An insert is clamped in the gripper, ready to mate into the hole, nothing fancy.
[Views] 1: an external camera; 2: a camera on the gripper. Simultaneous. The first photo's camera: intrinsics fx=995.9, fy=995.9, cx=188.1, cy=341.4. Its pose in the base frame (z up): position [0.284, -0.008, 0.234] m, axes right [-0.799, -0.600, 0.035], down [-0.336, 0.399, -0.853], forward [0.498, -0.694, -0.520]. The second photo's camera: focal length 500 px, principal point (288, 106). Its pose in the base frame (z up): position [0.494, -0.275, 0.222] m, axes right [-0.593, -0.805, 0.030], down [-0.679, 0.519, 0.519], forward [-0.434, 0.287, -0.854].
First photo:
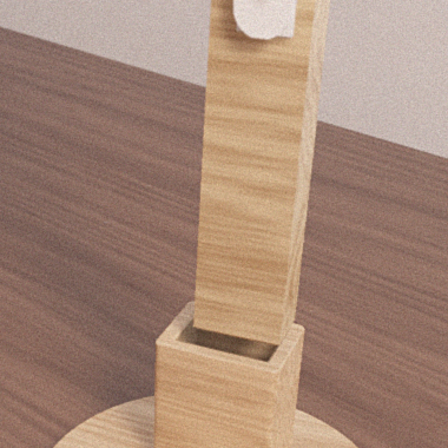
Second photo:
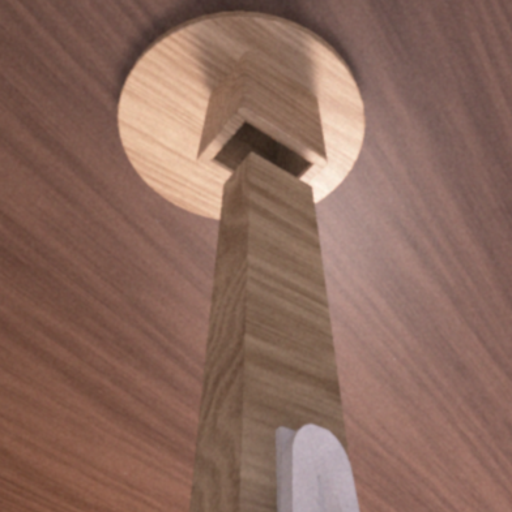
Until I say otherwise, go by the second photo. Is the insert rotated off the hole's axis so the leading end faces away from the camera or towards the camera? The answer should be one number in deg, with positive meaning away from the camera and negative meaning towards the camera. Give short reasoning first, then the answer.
If it were straight, the insert would be seen about 40° from end-on
It's seen about 39° from end-on
Its back end leans 40 - 39 = 1° towards the camera, so its leading end points away from the camera
Final answer: +1

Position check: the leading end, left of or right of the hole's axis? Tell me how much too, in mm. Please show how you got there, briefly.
Leading end at (268, 183), hole at (262, 162)
Gap along the axis ≈ 5.2 mm
Pushed straight in, it lands at (268, 173)
Its miss has a component of 6.1 px right
Scale that way ≈ 3.0 px/mm
Offset = 6.1 / 3.0 = 2.0 mm
Final answer: right, 2.0 mm

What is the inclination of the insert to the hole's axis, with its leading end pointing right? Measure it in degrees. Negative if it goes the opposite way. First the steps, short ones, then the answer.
Leading end at (268, 183)
50 mm back along its center line: (270, 314)
If it were straight, that would be at (267, 317)
The difference has a component of 3.1 px right
At about 4.14 px/mm, that's 3.1 / 4.14 = 0.7 mm
Its back end leans asin(0.7 / 50) = 1° that way, so its leading end points left
Final answer: -1

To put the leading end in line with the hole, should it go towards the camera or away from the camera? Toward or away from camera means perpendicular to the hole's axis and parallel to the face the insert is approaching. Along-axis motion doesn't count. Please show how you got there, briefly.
The second photo: leading end at (268, 183), hole at (262, 162)
The first photo: leading end at (244, 325), hole at (231, 334)
Let g be the gap along the axis, d the offset away from the second photo's camera, and s the offset to the right in the second photo
s ≈ 2.0 mm
In the second photo it looks 6.9 mm out along the axis: 0.61 g + 0.79 d - 0.01 s = 6.9
In the first photo it looks 2.6 mm out along the axis: 0.86 g - 0.48 d + 0.16 s = 2.6
Solving: g = 5.3 mm, d = 4.7 mm
Final answer: towards

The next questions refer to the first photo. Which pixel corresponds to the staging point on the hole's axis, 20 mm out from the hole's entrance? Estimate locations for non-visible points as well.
(235, 270)

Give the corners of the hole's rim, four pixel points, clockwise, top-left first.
(198, 309), (287, 329), (267, 361), (174, 338)

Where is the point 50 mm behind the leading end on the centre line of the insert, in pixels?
(258, 151)

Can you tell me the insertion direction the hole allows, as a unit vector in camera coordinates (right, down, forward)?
[-0.03, 0.85, 0.52]

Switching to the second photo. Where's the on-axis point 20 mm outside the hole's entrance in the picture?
(261, 203)

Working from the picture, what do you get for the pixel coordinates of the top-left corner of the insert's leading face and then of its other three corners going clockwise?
(251, 153), (308, 185), (283, 211), (227, 181)

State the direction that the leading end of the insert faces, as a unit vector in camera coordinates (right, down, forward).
[-0.05, -0.50, 0.86]

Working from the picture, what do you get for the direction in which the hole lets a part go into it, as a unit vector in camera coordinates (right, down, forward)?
[-0.03, -0.52, 0.85]

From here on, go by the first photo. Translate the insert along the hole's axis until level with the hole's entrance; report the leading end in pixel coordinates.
(243, 341)
